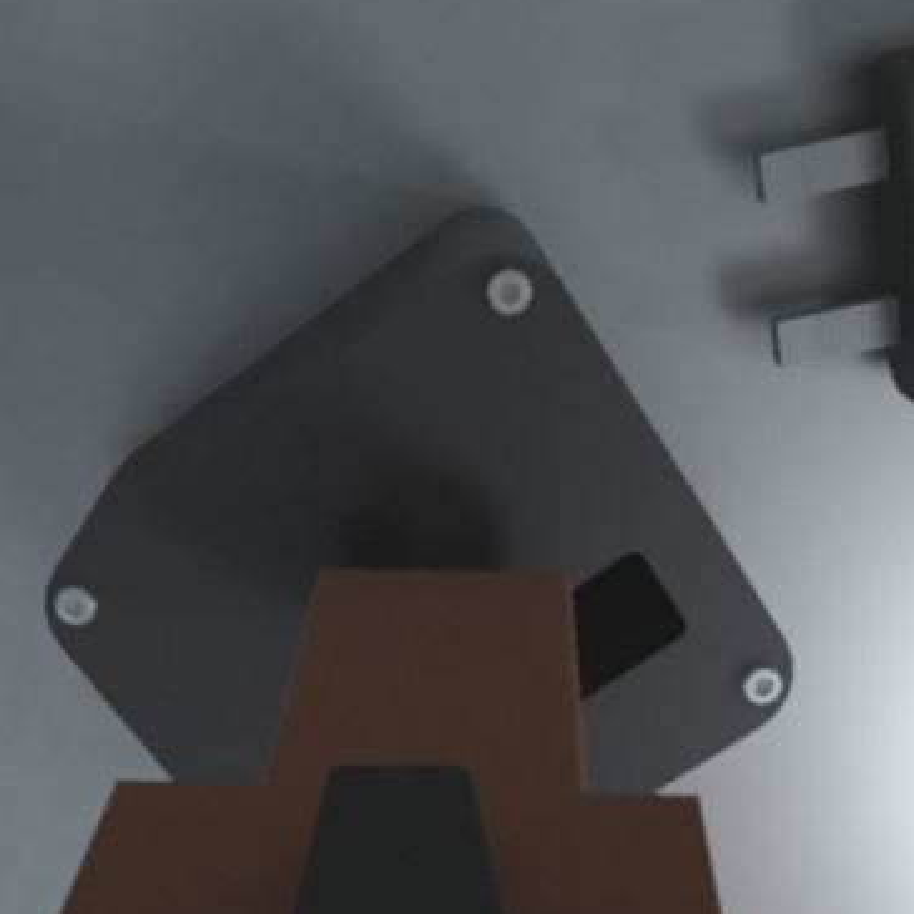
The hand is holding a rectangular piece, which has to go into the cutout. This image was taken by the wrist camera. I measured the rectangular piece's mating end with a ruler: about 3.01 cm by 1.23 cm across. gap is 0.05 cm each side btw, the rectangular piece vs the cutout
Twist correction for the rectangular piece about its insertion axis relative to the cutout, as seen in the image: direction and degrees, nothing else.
counterclockwise 35°
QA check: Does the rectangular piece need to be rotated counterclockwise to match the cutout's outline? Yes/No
Yes
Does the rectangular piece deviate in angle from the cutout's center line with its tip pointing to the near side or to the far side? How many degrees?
near side, 4 degrees
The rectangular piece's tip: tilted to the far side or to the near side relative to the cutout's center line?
near side
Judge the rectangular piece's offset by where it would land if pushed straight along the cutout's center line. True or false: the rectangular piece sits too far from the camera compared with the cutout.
False
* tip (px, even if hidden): [443, 615]
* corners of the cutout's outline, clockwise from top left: [430, 682], [637, 546], [692, 630], [488, 760]
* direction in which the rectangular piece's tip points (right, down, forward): [0.06, -0.52, 0.85]
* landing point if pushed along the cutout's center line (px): [441, 592]
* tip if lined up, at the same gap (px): [567, 682]
